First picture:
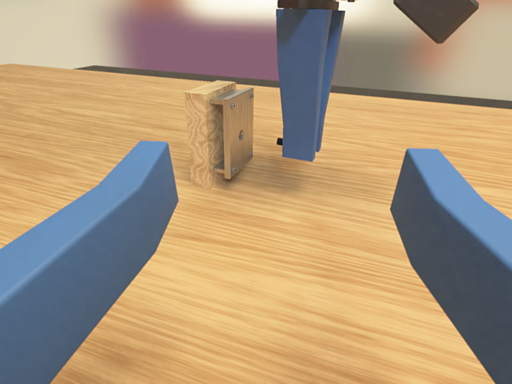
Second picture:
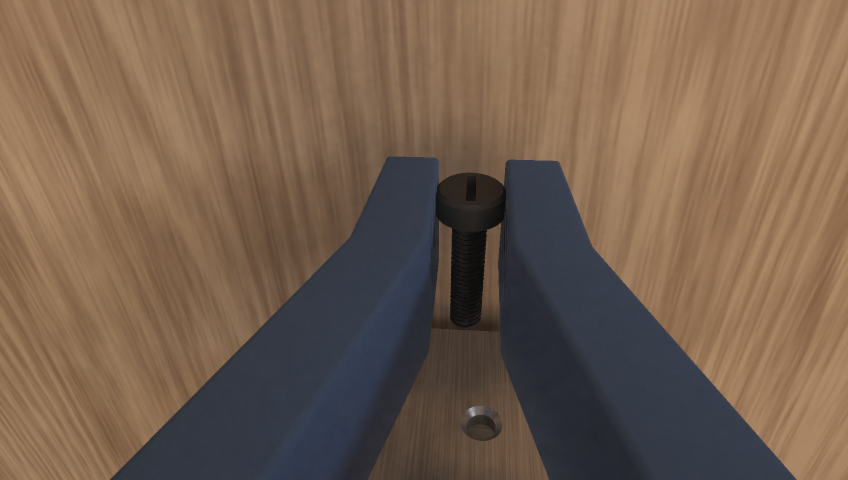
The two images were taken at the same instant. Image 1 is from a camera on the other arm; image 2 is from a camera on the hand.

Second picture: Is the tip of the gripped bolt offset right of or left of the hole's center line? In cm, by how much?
Left, 0.4 cm
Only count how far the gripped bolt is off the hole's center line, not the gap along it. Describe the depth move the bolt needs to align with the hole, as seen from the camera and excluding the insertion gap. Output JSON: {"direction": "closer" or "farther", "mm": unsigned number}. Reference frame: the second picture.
{"direction": "closer", "mm": 2}
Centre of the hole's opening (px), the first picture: (241, 135)
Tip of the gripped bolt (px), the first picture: (277, 141)
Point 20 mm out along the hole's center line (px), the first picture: (265, 139)
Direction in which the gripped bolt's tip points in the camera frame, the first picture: [-0.93, -0.19, 0.32]
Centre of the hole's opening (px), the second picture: (481, 422)
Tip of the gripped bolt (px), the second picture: (465, 318)
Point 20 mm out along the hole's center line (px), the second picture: (486, 357)
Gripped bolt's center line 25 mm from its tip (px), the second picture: (470, 206)
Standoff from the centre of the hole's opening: 2.8 cm
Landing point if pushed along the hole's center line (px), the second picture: (461, 414)
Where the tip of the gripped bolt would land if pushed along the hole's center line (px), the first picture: (243, 136)
